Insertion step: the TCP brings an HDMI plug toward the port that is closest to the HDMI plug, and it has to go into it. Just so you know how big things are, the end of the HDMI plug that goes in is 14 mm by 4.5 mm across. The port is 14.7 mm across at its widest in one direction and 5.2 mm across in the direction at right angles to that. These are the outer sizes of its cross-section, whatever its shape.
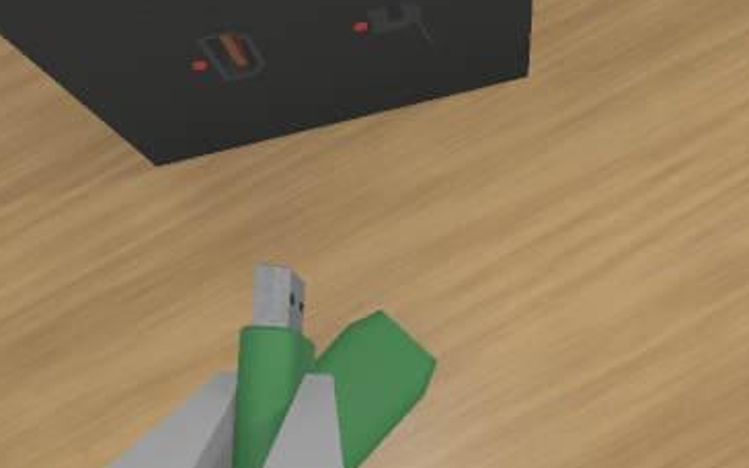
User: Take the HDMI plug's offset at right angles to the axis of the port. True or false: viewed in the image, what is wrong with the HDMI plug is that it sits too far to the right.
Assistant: False
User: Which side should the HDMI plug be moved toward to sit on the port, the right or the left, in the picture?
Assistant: right
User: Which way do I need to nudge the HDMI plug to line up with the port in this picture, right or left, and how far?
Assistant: Right, 0.7 mm
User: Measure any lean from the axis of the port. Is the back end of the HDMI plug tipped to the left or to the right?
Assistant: left
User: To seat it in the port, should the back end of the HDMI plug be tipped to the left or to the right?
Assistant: right
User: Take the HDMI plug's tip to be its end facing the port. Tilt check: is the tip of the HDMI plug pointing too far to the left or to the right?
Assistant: right
